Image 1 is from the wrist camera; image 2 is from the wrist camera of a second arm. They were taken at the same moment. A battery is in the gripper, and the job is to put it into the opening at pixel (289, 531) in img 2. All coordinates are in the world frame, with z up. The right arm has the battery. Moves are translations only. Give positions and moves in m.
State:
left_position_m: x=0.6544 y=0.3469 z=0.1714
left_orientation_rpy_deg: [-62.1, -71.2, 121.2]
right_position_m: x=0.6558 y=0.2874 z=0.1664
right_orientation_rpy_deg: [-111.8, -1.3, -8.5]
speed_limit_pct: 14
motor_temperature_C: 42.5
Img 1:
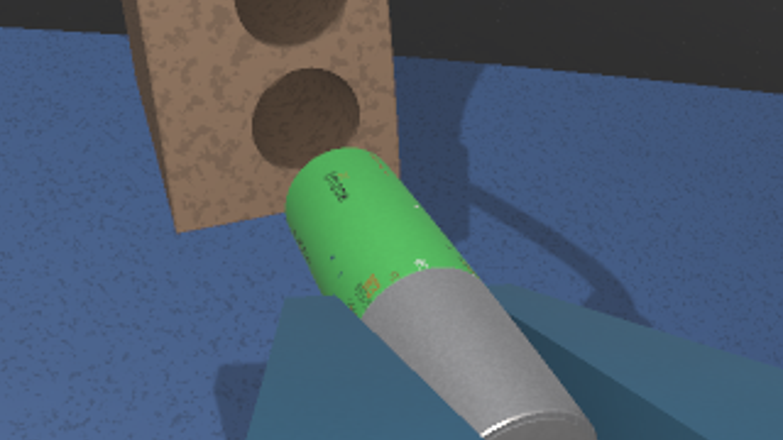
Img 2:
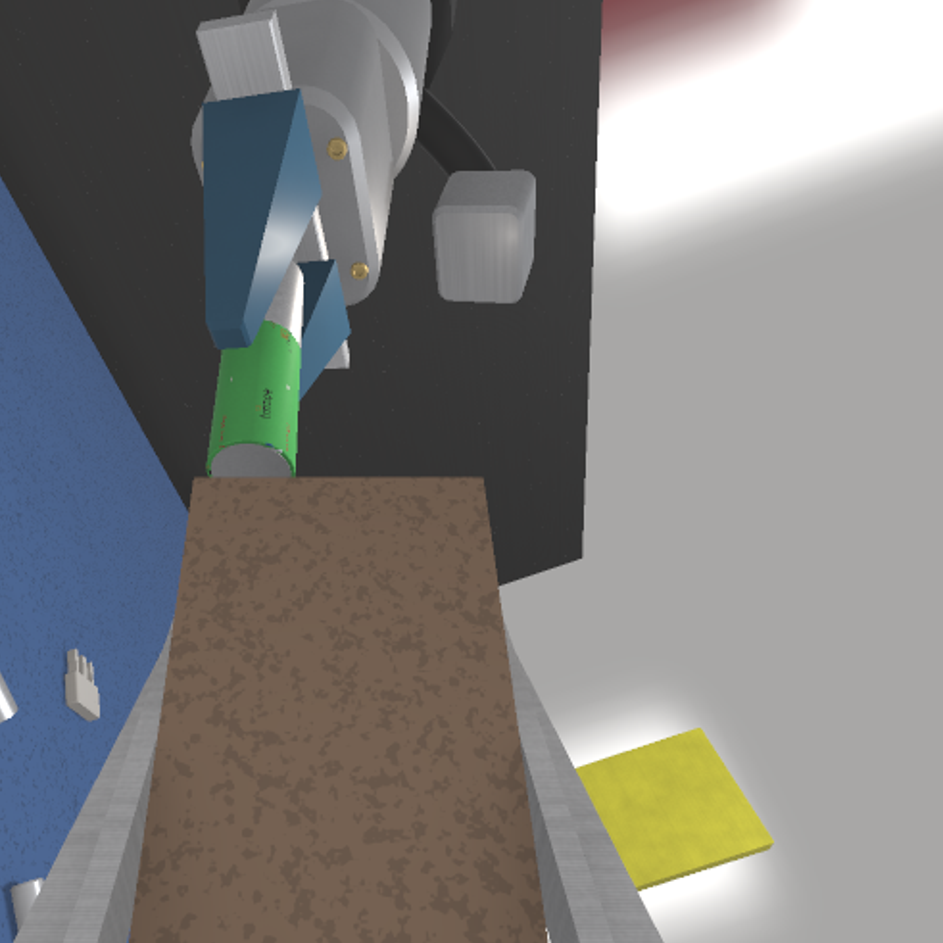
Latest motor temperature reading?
42.5 C
